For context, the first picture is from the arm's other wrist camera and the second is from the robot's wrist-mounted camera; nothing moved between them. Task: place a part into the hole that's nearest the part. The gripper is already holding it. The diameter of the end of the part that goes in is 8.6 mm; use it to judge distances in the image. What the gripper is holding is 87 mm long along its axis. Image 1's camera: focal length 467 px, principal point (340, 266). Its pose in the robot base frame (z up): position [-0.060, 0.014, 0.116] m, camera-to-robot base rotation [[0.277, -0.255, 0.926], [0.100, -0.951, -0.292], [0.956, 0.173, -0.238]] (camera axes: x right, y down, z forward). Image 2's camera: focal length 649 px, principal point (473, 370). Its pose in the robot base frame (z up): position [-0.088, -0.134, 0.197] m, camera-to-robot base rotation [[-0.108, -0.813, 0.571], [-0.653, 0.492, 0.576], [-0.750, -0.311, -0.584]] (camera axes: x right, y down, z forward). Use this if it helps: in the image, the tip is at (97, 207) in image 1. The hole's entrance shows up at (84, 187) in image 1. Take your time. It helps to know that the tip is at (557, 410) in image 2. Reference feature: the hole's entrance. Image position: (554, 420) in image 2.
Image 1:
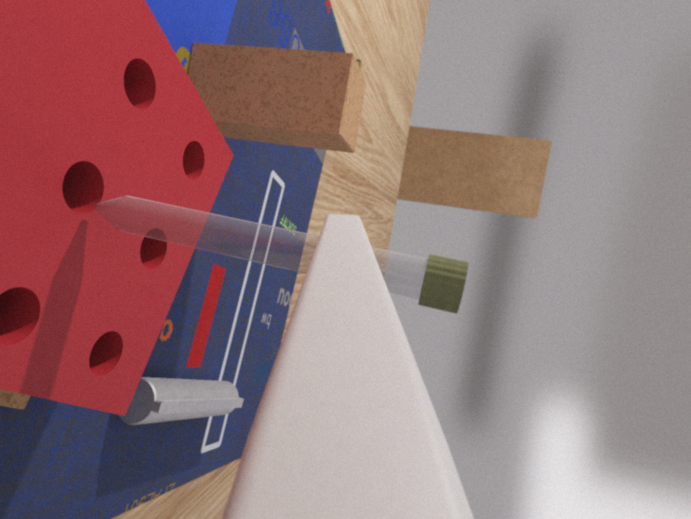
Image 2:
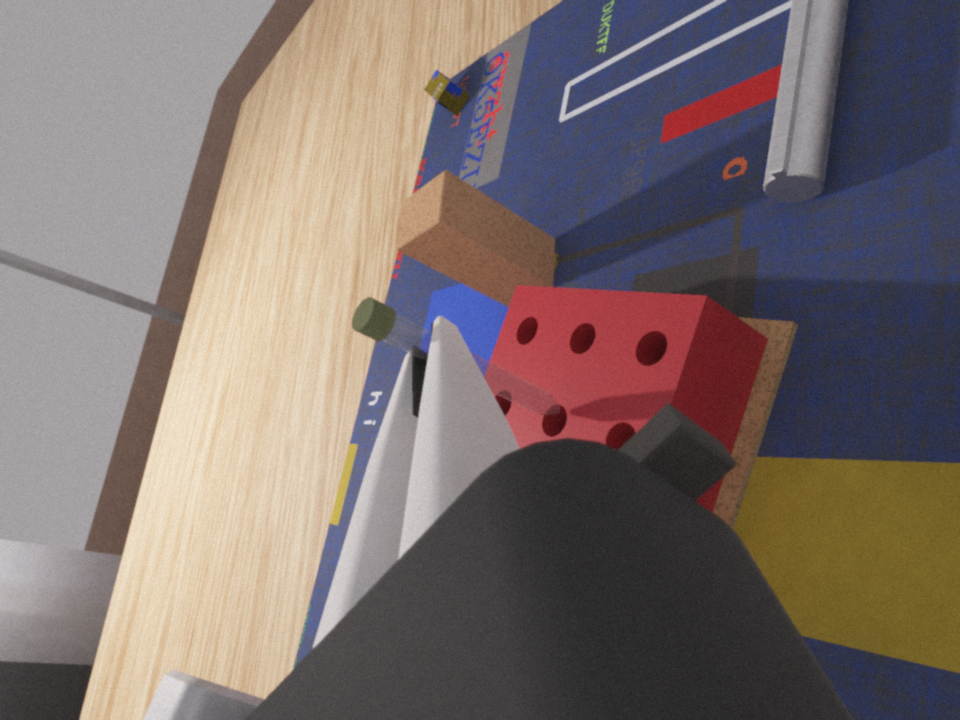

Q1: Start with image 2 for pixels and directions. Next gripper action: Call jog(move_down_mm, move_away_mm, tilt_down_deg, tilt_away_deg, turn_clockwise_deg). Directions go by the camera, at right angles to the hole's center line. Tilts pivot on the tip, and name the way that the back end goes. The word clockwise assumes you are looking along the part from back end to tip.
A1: jog(3.9, 2.5, 3, 1, 0)
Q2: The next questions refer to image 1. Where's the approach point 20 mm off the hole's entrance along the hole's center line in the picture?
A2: (157, 199)
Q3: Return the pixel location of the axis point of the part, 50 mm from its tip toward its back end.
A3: (292, 250)
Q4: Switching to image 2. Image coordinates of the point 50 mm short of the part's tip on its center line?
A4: (457, 360)
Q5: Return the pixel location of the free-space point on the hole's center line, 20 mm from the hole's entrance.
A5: (515, 405)
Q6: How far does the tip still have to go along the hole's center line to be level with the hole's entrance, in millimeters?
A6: 2.5 mm
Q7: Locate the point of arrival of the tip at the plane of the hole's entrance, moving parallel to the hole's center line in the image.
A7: (562, 412)
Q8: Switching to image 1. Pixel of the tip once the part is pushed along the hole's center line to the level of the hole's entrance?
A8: (89, 206)
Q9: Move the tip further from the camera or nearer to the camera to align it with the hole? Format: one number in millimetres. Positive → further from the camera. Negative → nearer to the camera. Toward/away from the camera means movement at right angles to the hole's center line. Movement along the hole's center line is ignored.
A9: -2.2
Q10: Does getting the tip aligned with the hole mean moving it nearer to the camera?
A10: Yes
